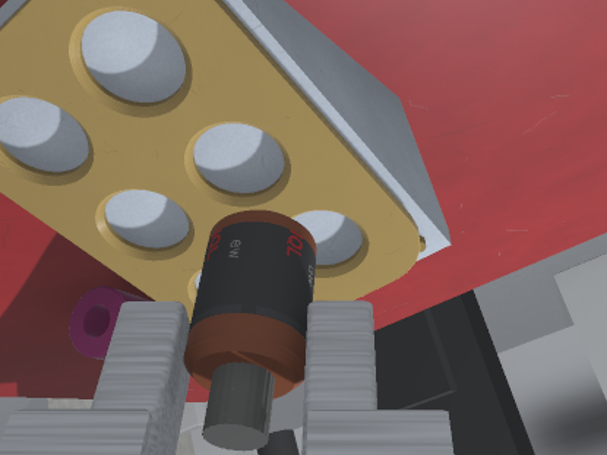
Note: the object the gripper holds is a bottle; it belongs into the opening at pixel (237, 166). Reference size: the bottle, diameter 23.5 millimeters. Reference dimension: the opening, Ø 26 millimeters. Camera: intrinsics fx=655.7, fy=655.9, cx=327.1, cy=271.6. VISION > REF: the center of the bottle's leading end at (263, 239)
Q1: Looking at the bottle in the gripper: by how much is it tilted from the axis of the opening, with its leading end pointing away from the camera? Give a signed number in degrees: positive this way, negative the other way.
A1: -6
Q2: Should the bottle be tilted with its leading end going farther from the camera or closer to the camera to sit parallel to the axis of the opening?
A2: Farther
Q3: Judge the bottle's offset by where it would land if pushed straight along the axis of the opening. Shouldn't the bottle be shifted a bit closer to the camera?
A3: No
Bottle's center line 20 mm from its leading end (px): (252, 315)
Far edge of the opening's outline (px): (233, 201)
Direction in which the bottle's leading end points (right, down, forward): [0.05, -0.79, 0.61]
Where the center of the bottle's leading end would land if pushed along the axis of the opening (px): (276, 125)
